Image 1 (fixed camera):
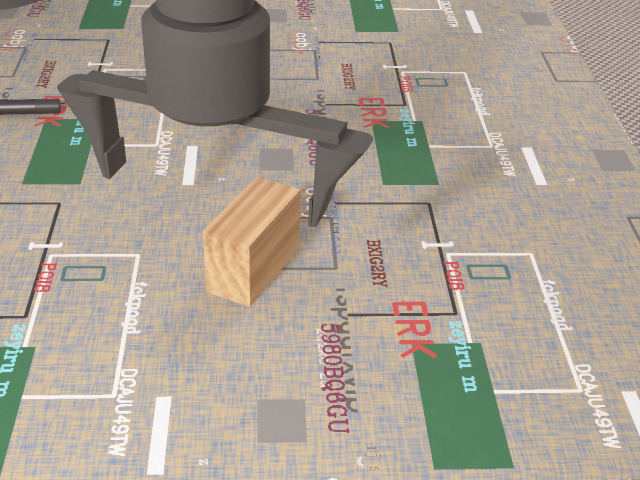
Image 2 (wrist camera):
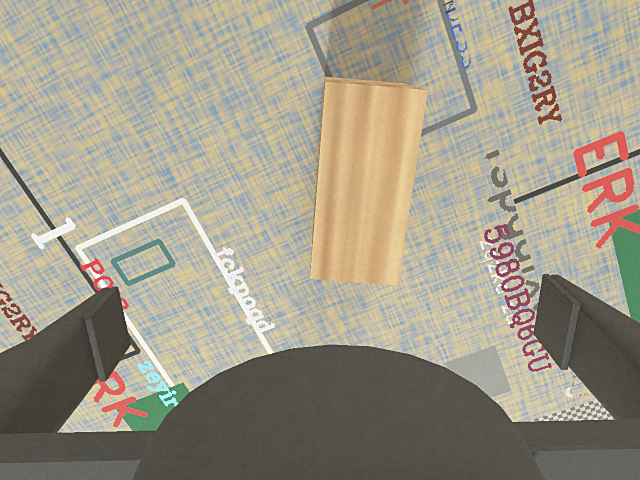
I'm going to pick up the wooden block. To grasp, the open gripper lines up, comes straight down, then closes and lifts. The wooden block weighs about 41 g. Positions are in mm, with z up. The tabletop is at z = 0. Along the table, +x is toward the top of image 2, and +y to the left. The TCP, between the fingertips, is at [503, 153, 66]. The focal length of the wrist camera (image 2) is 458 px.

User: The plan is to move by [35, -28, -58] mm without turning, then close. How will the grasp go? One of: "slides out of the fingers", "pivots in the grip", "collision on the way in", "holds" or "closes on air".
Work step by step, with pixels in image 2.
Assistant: Open fingertips: [254, 146] and [562, 135]
Their height above the table: 8 mm
Way in: clear.
The fingers overlap it by 34 mm from their tips.
Width at the pads: 29 mm
Once gripped, the pads press on it head-on.
Weight: about 41 g
Center of mass: [359, 175], 9 mm horizontally from the middle of where it's gripped
The pads can hold that.
Answer: holds
